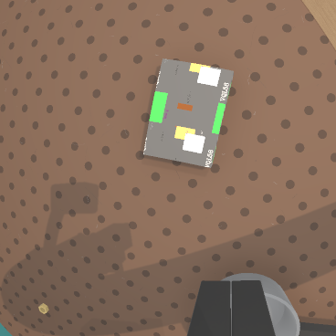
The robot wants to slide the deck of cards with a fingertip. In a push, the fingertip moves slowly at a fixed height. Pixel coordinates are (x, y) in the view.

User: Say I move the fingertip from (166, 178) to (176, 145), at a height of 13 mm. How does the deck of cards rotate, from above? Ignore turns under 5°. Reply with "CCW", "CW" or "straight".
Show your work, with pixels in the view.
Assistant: In the view, it goes mostly up.
The center of mass is at (187, 112).
The push's line passes through the center of mass.
Pushing up, through the center of mass, slides it with almost no turn.
Answer: straight
